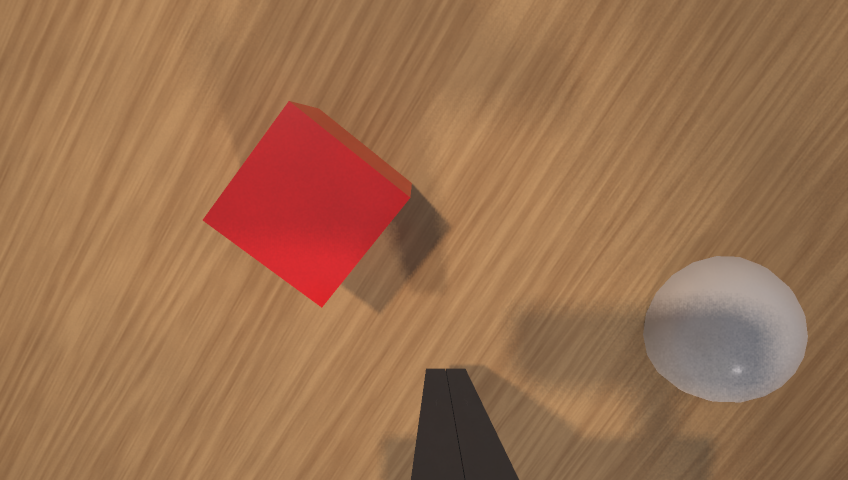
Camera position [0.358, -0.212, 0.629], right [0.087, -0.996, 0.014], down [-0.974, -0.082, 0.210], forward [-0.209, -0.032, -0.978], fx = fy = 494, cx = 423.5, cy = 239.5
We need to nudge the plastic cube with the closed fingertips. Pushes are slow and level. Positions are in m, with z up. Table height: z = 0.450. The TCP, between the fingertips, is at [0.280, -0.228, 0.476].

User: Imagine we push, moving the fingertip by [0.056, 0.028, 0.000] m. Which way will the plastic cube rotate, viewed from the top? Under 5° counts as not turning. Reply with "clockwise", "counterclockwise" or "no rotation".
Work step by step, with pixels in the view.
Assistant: The push goes from [445, 375] to [372, 203].
In the view, it goes mostly up.
The center of mass is at [320, 199].
The push's line passes right of the center of mass.
Pushing up, right of the center of mass, turns it counterclockwise.
Answer: counterclockwise

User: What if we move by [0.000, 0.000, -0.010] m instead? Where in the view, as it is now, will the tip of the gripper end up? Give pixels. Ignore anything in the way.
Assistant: [443, 361]

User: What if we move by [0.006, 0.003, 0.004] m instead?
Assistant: [439, 364]

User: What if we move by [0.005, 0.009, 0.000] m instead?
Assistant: [419, 360]

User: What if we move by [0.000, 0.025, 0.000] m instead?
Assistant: [372, 370]
